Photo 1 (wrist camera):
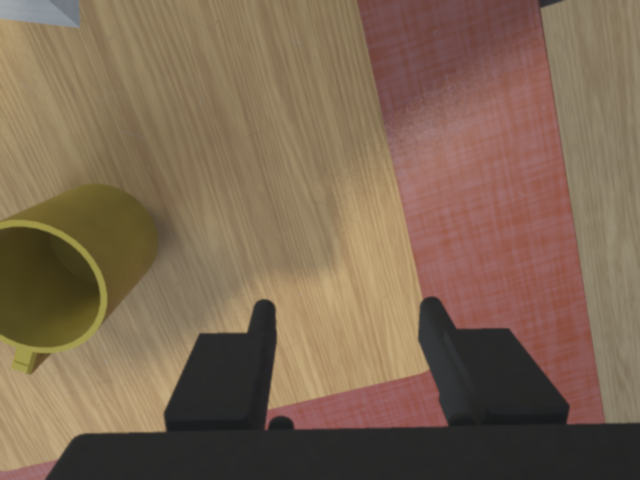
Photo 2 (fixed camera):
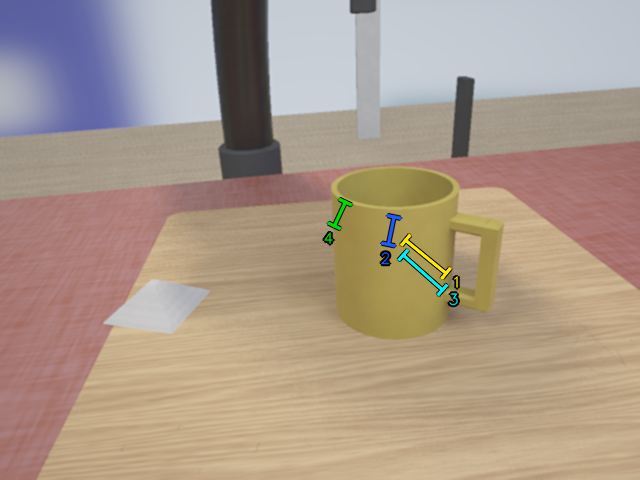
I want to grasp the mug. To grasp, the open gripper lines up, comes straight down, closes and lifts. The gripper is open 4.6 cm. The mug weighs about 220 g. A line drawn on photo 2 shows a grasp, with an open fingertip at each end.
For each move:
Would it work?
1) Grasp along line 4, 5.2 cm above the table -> No.
